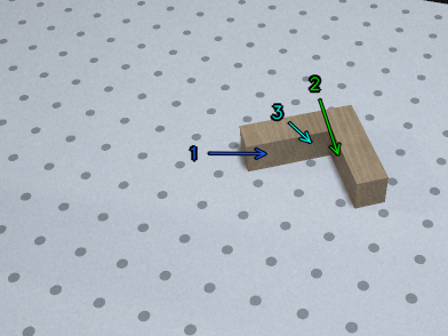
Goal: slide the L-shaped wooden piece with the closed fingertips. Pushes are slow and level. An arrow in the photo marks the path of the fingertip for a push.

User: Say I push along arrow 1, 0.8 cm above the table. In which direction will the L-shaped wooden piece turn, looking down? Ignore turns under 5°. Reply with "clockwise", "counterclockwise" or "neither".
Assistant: neither
